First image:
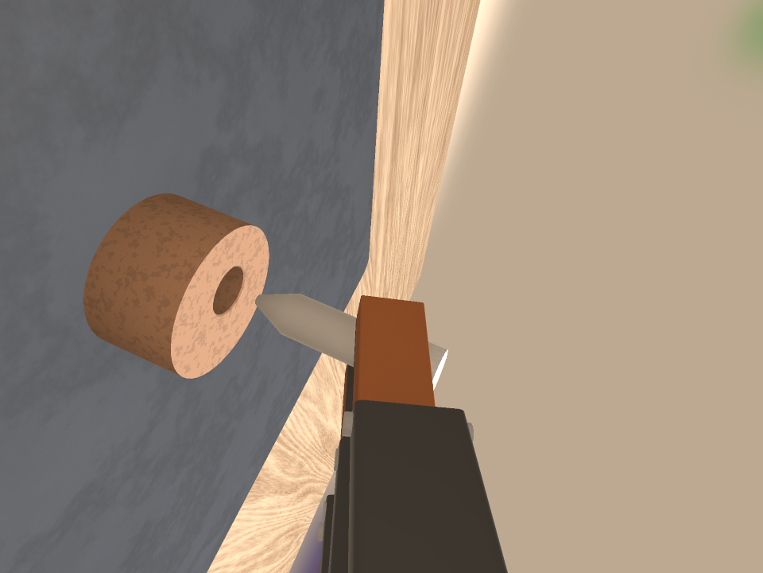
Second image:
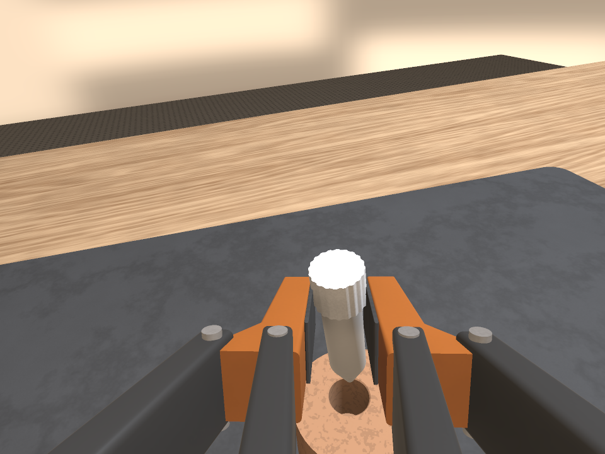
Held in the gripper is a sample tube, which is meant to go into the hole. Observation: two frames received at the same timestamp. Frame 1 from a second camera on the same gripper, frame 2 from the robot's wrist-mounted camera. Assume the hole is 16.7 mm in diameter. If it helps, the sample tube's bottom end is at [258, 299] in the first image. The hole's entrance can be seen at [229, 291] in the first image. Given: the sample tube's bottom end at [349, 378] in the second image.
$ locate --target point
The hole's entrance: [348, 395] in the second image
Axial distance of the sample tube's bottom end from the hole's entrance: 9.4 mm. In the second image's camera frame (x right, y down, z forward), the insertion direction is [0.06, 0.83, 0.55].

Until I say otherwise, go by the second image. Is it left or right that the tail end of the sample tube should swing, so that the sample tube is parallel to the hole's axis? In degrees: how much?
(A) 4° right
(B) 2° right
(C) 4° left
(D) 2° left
A
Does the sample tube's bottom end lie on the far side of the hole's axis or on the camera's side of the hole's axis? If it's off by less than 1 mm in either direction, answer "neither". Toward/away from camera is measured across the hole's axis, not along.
Far side
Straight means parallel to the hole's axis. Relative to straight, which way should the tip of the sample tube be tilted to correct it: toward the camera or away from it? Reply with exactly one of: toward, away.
toward
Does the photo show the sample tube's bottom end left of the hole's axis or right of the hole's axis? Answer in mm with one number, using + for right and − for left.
0
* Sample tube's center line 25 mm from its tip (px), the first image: [326, 329]
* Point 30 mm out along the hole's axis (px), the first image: [314, 327]
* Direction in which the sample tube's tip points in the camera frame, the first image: [-0.90, -0.36, 0.26]
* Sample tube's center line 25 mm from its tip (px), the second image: [345, 340]
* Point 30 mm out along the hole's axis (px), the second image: [349, 347]
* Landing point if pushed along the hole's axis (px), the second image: [349, 392]
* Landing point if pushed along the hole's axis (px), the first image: [232, 288]
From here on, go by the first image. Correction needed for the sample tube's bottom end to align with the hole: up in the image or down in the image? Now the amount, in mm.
1 mm down
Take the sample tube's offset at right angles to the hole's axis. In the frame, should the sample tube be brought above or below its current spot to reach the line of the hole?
Below
